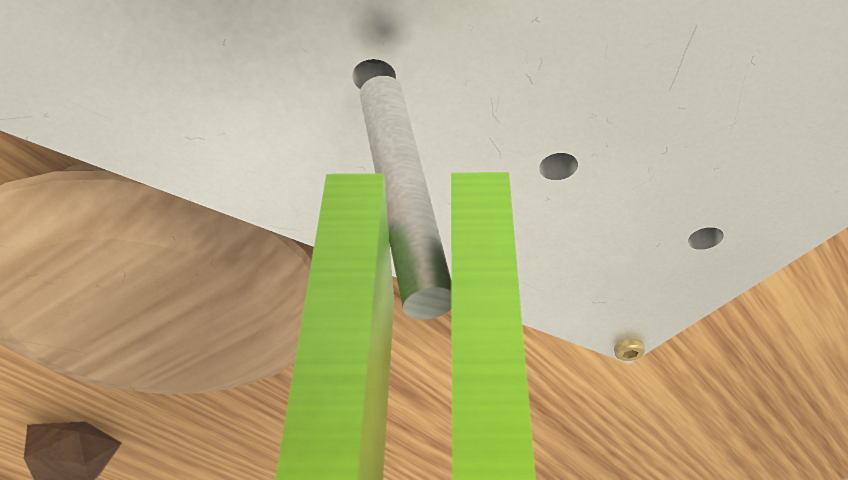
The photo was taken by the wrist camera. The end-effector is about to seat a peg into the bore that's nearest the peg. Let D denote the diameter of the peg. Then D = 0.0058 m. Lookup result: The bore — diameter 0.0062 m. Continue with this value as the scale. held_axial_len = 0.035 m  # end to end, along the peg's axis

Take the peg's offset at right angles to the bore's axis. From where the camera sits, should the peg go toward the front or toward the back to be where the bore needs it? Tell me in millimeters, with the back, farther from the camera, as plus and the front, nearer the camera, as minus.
+2.8 mm

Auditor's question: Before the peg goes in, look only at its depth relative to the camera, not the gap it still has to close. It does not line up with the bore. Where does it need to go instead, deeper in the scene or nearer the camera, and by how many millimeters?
Deeper in the scene, 2.8 mm

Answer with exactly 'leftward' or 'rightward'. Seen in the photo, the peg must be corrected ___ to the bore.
leftward

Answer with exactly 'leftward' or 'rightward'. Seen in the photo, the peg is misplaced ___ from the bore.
rightward

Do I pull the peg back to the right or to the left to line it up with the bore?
left

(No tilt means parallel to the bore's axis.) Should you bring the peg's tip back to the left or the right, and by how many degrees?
The right, 9°

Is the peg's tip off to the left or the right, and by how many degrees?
The left, 9°
